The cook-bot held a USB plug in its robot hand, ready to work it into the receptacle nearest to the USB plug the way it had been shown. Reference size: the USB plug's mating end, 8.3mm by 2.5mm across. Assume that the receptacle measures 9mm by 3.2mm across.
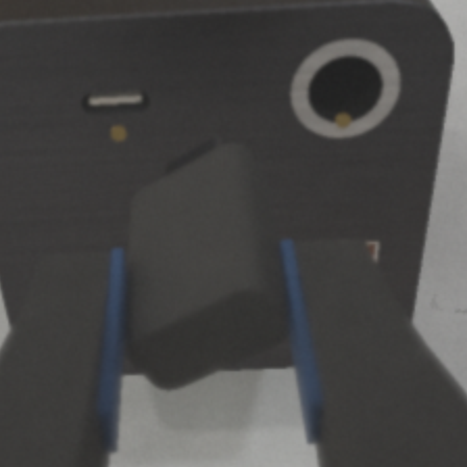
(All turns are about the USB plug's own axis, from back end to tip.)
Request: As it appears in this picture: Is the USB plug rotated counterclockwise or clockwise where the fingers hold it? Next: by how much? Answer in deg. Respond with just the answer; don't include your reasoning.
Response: counterclockwise, 30°
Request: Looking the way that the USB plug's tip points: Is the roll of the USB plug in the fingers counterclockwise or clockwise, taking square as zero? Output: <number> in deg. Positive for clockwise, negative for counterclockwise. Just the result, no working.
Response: -30
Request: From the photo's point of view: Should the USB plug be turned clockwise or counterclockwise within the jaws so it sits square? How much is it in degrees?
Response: clockwise, 30°
